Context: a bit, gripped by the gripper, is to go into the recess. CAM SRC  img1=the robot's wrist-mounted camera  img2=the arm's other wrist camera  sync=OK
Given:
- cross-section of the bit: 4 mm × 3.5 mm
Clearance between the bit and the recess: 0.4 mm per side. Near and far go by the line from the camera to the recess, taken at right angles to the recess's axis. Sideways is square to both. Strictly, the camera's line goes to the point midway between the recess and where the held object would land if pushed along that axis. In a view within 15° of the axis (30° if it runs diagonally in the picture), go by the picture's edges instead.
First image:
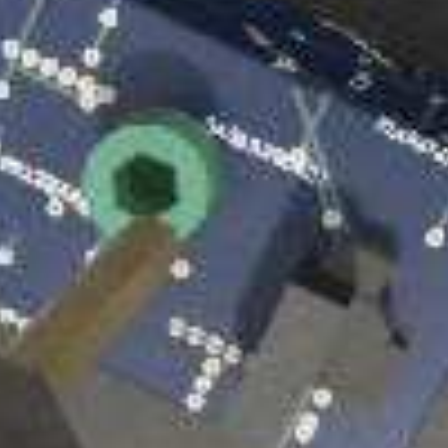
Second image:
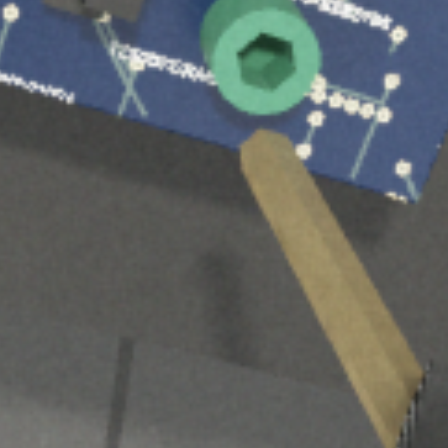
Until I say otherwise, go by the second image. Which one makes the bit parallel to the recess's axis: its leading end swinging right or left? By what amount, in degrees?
right, 1.0°
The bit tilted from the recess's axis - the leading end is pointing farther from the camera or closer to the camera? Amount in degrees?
closer, 0.6°
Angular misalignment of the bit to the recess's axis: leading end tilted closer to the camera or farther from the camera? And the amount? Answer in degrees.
closer, 0.6°
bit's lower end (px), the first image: (149, 244)
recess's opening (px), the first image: (145, 187)
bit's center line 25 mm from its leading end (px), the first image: (48, 355)
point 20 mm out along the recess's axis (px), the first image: (81, 259)
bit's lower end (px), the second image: (264, 153)
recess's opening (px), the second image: (266, 62)
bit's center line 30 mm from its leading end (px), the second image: (372, 350)
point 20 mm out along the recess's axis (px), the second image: (322, 165)
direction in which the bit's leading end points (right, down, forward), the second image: [-0.27, -0.52, 0.81]
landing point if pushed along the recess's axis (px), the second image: (223, 69)
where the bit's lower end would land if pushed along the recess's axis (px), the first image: (196, 186)
